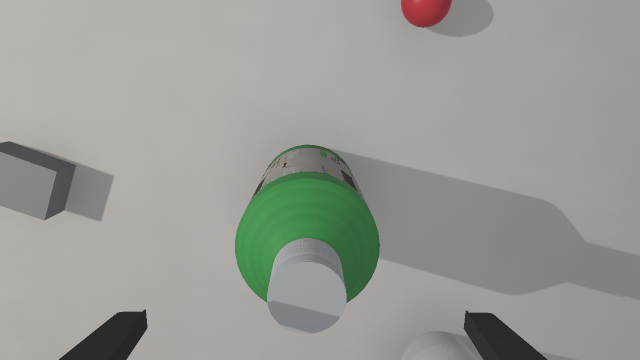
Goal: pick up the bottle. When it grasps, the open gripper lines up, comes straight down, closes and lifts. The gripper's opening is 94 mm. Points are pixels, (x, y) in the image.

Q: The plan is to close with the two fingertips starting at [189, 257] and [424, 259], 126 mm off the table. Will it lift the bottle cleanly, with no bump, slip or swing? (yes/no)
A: yes
